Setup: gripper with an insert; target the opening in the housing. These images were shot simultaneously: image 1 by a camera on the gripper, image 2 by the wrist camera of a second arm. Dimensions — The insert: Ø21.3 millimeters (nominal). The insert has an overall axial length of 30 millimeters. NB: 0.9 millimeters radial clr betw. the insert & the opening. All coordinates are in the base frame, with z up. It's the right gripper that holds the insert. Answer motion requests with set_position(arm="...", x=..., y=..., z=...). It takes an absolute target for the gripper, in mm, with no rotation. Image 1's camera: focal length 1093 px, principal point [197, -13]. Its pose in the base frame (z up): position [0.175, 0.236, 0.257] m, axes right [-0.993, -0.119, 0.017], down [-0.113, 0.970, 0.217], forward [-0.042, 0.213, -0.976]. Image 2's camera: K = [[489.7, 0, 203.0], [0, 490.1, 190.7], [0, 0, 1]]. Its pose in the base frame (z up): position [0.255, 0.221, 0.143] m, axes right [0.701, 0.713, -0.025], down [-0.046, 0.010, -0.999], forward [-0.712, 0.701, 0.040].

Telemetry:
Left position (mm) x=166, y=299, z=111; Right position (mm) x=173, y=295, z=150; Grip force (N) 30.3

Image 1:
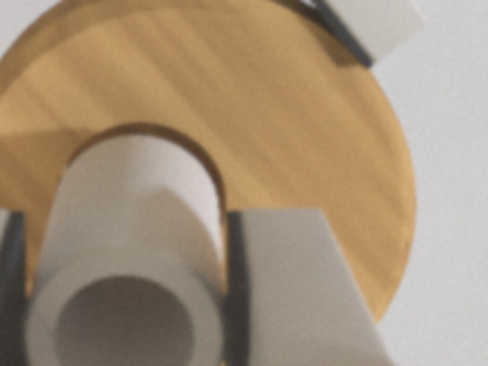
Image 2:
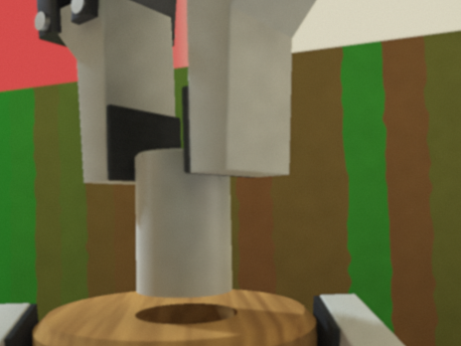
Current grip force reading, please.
30.3 N
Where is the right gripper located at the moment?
x=173, y=295, z=150
